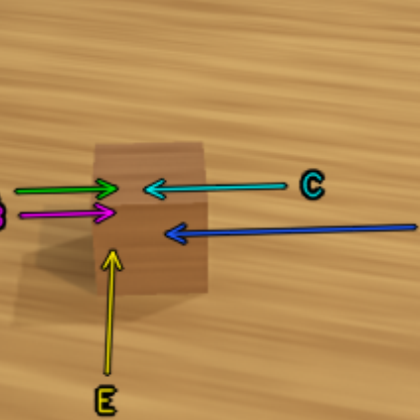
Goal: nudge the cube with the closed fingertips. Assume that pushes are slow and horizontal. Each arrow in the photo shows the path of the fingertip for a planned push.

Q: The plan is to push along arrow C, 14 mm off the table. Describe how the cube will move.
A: It slides, and turns counterclockwise by about 50° (seen from above).
